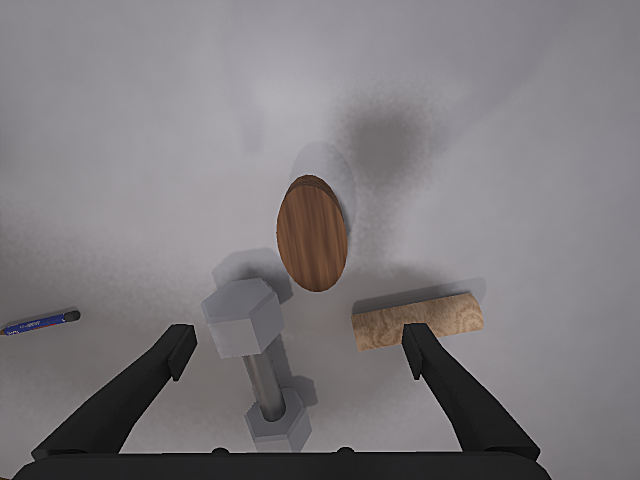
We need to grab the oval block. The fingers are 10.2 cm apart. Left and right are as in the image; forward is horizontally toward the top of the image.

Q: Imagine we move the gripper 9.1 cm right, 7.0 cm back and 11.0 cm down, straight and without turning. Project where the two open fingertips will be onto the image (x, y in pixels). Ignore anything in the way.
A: (351, 311) and (459, 310)

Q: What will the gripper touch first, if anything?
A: The wooden rod

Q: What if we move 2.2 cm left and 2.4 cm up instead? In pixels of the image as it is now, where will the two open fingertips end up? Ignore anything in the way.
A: (121, 373) and (365, 372)

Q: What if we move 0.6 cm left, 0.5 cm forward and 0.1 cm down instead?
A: (181, 324) and (390, 323)

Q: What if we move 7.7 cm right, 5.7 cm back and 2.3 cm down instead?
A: (343, 377) and (500, 376)

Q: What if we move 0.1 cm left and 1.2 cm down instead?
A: (203, 317) and (394, 317)
